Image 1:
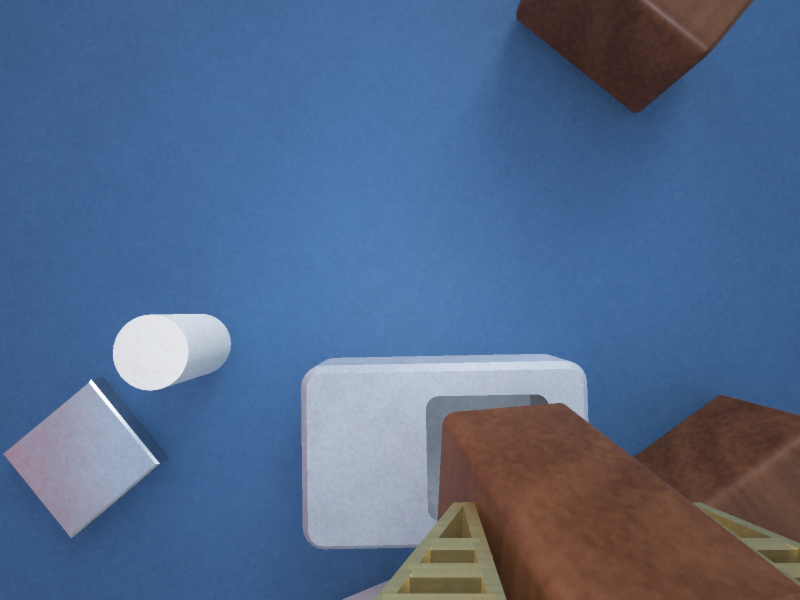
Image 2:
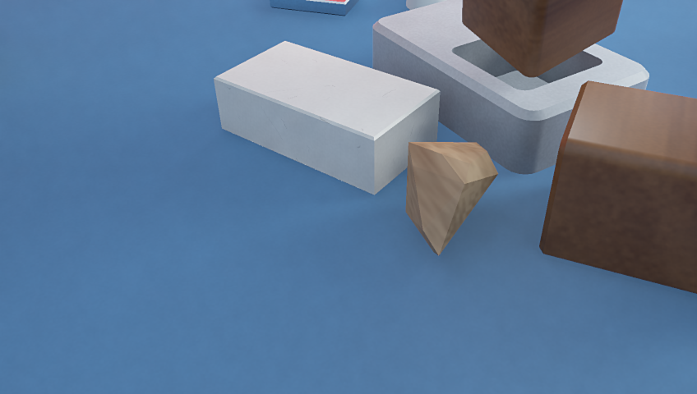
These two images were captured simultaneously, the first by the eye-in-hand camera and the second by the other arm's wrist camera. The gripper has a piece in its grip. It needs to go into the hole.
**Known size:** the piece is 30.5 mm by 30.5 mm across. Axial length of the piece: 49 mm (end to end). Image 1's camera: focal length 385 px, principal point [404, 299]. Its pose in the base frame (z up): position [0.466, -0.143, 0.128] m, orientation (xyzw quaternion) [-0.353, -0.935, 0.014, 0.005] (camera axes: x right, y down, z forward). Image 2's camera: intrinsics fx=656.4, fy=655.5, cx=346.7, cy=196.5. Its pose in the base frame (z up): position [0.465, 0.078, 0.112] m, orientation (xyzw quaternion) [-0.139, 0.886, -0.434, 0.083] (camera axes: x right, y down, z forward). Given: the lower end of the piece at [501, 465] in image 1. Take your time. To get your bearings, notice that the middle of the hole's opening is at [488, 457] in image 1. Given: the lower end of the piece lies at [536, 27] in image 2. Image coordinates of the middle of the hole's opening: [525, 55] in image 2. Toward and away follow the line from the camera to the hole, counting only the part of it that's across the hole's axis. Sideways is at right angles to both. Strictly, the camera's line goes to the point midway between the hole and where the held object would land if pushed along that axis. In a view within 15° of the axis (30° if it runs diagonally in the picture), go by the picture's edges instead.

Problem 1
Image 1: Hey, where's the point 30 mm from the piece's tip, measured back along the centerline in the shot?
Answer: [586, 582]
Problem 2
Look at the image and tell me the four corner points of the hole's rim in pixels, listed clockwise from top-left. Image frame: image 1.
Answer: [425, 396], [548, 394], [552, 519], [428, 521]
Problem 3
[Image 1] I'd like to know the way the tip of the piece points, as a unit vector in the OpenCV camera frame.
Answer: [-0.21, -0.21, 0.96]
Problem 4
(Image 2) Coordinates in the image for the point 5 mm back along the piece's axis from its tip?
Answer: [538, 13]
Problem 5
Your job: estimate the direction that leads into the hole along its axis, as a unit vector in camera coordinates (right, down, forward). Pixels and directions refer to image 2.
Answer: [0.03, 0.79, 0.61]
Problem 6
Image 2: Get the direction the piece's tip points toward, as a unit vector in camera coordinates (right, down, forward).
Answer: [0.13, 0.57, 0.81]
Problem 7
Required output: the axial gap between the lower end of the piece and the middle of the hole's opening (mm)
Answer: 8.4 mm
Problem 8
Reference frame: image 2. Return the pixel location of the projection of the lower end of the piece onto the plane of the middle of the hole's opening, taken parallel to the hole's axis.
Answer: [531, 55]
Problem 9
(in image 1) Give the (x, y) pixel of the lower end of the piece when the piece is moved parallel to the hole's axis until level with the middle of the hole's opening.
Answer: [492, 451]
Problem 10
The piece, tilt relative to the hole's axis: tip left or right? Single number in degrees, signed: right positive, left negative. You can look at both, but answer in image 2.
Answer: 0.8
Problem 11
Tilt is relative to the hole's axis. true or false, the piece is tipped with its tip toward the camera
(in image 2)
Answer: false
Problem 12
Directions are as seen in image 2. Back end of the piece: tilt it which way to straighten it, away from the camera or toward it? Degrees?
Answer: Away from the camera, 18.4°
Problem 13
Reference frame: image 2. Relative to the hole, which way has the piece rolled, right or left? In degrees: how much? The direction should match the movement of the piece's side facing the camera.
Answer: Left, 1.1°
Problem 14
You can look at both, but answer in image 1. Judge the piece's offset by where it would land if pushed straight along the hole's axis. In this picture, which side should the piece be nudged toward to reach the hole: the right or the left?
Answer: It should be nudged toward the left.
